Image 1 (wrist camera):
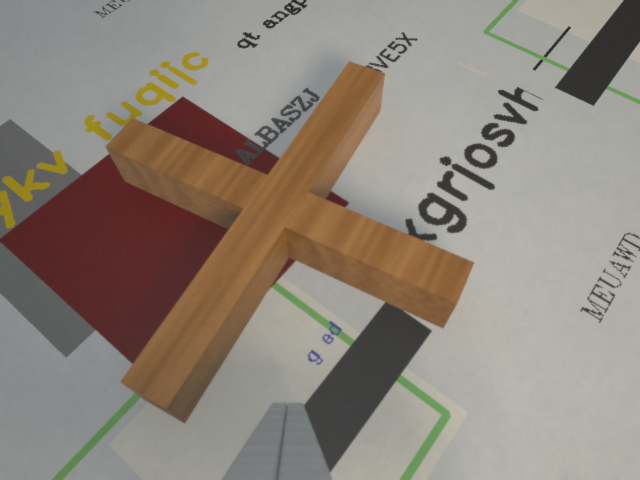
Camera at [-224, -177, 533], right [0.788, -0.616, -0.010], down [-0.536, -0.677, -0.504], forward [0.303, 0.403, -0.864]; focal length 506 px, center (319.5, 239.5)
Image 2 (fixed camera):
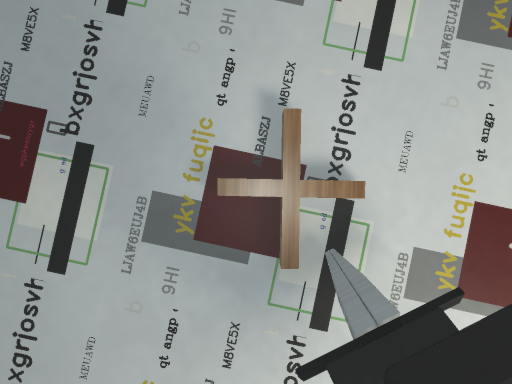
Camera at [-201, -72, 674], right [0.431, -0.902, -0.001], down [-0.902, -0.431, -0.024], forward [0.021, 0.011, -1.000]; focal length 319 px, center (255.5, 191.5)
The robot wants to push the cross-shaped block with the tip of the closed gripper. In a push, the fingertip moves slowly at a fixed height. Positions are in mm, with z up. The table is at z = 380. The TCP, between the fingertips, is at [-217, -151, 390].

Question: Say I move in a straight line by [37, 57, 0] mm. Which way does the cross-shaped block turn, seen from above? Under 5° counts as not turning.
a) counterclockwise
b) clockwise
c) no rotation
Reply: c

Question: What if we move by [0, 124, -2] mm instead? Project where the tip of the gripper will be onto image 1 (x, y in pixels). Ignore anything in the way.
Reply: [92, 153]
